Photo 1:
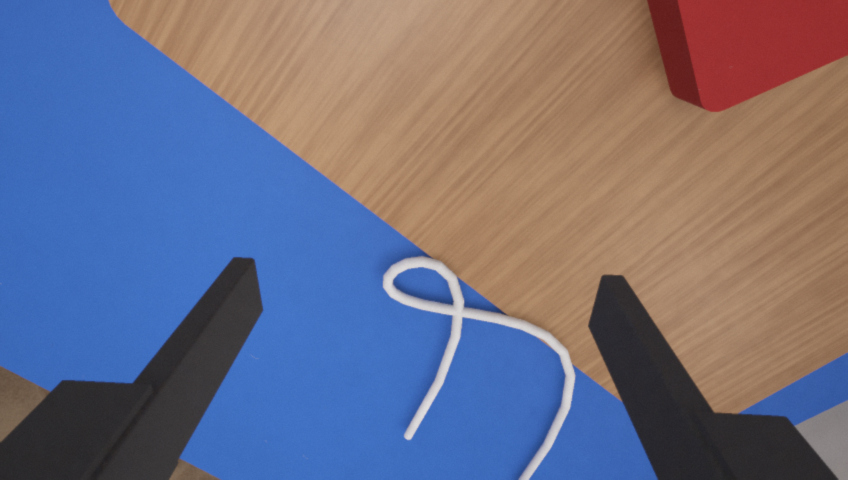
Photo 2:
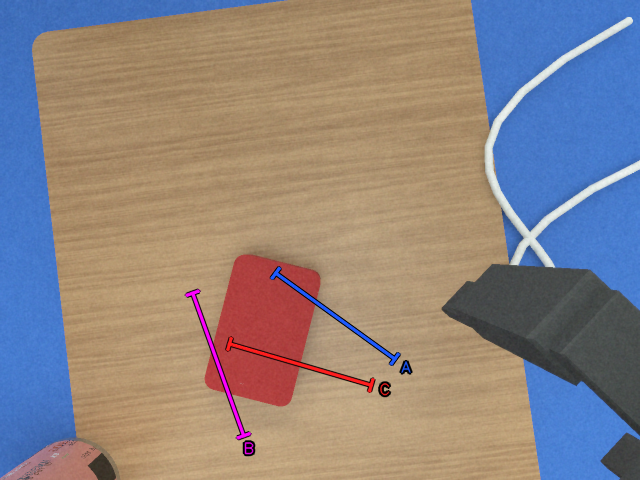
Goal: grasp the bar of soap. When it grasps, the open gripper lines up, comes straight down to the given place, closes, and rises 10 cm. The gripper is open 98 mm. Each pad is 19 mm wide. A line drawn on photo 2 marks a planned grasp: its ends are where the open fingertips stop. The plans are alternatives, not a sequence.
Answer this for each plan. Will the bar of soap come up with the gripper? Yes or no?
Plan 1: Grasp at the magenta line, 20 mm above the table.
No
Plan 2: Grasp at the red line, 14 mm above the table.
No
